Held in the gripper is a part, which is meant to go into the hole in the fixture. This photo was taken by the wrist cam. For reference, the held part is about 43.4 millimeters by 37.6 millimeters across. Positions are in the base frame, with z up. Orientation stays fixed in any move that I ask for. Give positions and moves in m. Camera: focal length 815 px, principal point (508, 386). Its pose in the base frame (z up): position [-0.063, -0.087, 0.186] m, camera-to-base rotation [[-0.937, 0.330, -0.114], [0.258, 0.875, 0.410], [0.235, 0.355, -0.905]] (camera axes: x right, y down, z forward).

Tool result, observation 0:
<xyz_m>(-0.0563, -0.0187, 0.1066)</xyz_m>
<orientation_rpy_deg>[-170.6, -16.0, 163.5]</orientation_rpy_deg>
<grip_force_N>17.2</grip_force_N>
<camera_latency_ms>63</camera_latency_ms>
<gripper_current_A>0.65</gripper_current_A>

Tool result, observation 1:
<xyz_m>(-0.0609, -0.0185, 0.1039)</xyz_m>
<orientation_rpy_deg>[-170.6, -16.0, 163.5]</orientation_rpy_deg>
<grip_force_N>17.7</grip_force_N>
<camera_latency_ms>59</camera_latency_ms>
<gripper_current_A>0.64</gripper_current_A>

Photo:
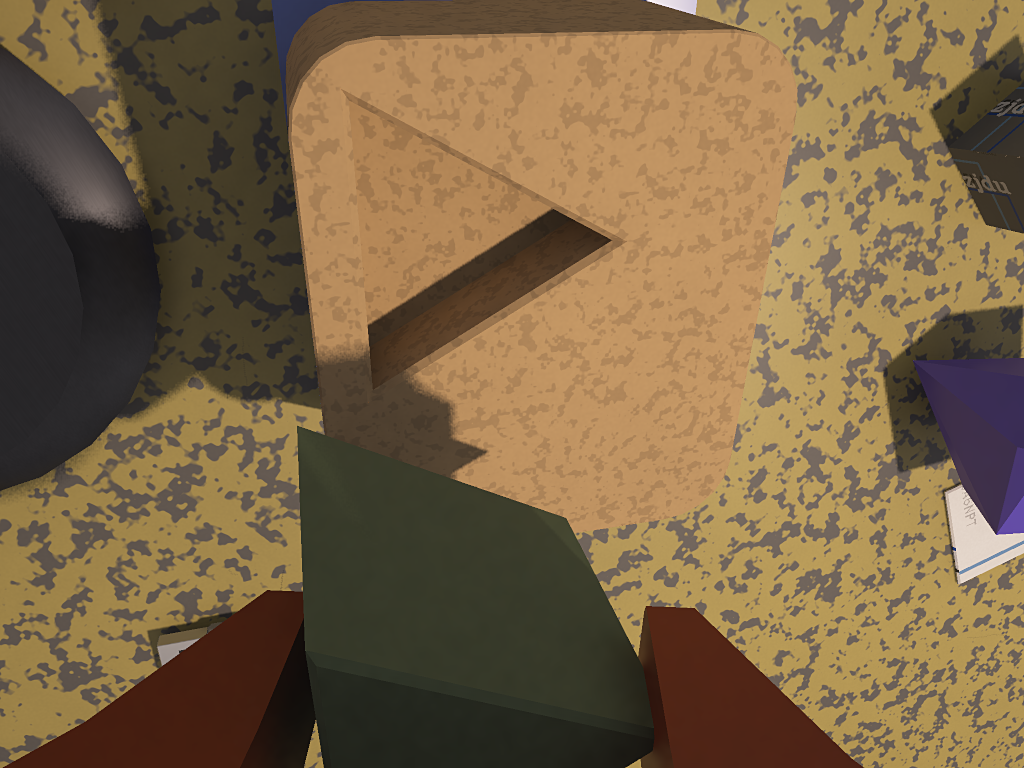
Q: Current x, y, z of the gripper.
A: (-0.0609, -0.0185, 0.1039)
